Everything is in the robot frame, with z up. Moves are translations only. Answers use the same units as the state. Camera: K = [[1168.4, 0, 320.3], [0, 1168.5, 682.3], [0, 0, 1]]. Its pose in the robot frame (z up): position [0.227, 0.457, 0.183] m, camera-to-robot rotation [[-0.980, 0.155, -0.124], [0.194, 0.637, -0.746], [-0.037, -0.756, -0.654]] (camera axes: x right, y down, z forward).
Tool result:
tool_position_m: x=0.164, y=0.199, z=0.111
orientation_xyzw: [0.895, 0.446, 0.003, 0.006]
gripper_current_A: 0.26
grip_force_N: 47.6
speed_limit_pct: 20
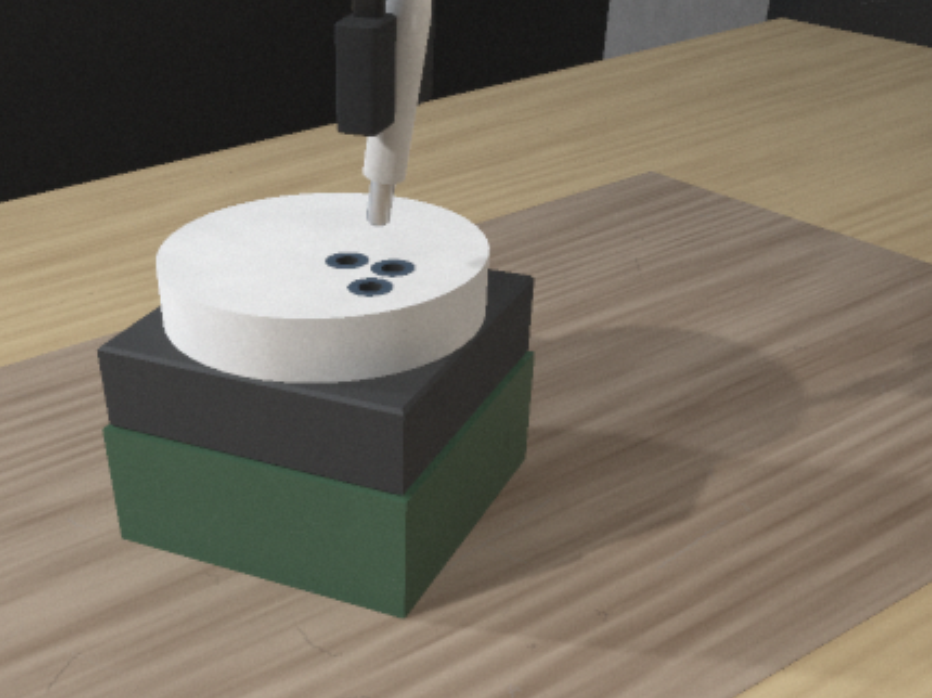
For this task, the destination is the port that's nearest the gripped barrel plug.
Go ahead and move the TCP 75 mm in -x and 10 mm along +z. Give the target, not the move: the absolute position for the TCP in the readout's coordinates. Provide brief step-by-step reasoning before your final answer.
Now at x=0.164, y=0.199, z=0.111
Move by x=-0.075, y=0.000, z=0.010
x: 0.164 - 0.075 = 0.089
y: 0.199 + 0.000 = 0.199
z: 0.111 + 0.010 = 0.121
So: x=0.089, y=0.199, z=0.121
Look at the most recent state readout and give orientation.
[0.895, 0.446, 0.003, 0.006]
